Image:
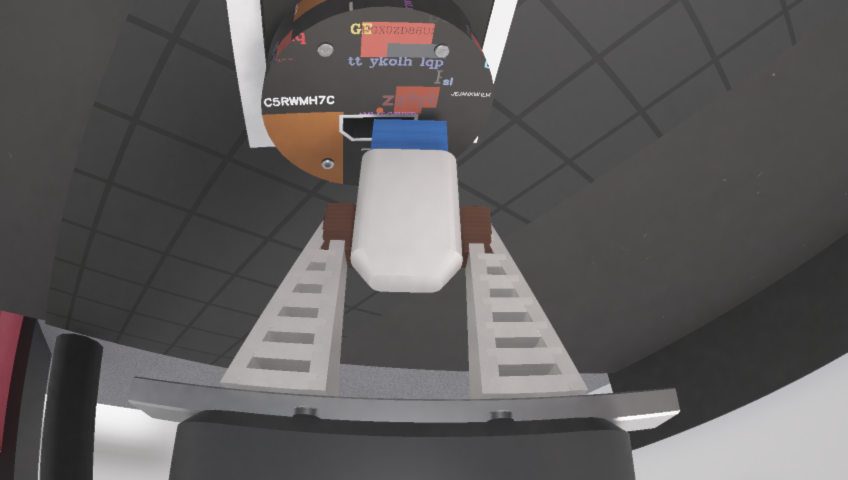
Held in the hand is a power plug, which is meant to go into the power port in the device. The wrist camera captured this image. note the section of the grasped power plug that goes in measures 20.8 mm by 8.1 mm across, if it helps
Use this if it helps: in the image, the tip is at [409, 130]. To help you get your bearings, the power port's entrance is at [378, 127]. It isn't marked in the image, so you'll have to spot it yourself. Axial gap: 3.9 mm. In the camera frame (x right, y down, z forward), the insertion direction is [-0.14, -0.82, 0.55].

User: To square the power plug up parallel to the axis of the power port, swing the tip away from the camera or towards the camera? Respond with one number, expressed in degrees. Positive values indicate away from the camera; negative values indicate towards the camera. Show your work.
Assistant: If it were straight, the power plug would be seen about 43° from end-on
It's seen about 40° from end-on
Its rear end leans 43 - 40 = 3° towards the camera, so its tip points away from the camera
Answer: -3
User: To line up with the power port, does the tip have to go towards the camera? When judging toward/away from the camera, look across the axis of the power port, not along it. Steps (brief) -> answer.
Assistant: Tip at [409, 130], power port at [378, 127]
Gap along the axis ≈ 3.9 mm
Pushed straight in, it lands at [408, 121]
Its miss has a component of 1.6 px towards the camera
Scale that way ≈ 2.44 px/mm
Offset = 1.6 / 2.44 = 0.7 mm
Answer: no
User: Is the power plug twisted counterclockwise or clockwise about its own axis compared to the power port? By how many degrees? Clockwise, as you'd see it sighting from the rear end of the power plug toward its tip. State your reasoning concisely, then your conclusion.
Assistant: Across its tip, its midline runs from [374, 129] to [445, 131]
Matched to the power port, that would run from [374, 127] to [445, 133]
So it's rolled about 5° counterclockwise
Answer: counterclockwise, 5 degrees
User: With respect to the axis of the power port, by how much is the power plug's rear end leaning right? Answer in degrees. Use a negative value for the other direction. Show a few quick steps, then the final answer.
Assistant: Tip at [409, 130]
50 mm back along its center line: [406, 274]
If it were straight, that would be at [436, 278]
The difference has a component of 29.7 px left
At about 4.38 px/mm, that's 29.7 / 4.38 = 6.8 mm
Its rear end leans asin(6.8 / 50) = 8° that way, so its tip points right
Answer: -8
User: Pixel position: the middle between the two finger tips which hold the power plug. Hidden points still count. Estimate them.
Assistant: [407, 212]
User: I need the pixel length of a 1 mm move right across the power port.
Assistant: 3.3
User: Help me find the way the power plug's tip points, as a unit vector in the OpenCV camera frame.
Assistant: [0.00, -0.80, 0.60]
